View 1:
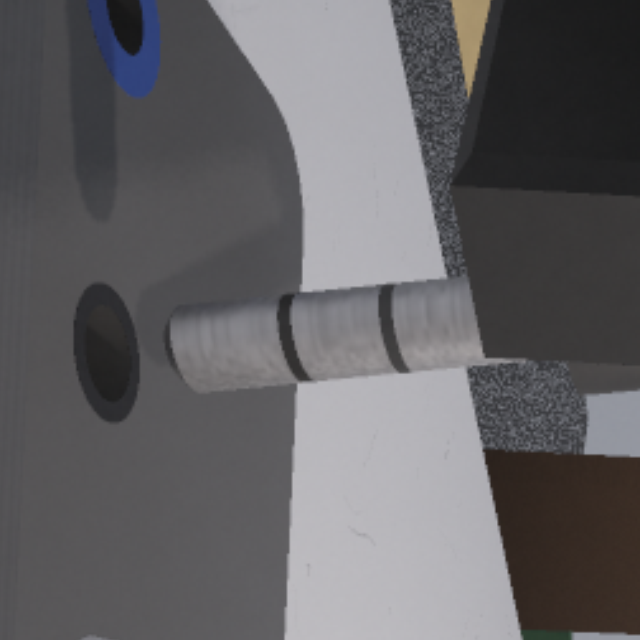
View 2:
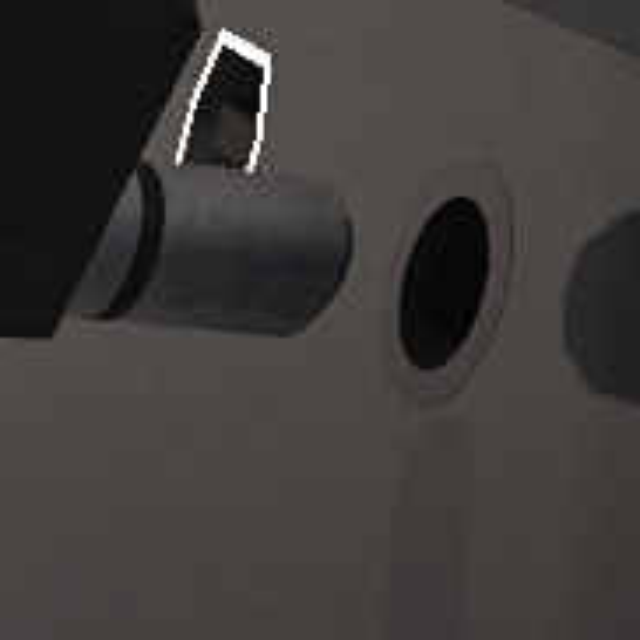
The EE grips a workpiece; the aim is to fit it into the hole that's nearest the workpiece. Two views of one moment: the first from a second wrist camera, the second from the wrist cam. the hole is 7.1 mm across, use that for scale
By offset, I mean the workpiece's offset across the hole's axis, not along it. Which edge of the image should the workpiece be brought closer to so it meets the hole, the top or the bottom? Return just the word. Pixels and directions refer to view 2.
bottom
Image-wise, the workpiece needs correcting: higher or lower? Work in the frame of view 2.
Lower
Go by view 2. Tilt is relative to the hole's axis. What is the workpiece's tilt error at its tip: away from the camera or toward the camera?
The tip is off by 8° away from the camera.
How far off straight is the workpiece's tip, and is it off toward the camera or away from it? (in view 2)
8°, away from the camera
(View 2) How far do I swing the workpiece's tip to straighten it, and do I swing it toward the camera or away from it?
8°, toward the camera
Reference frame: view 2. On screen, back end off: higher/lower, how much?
Higher, 2°
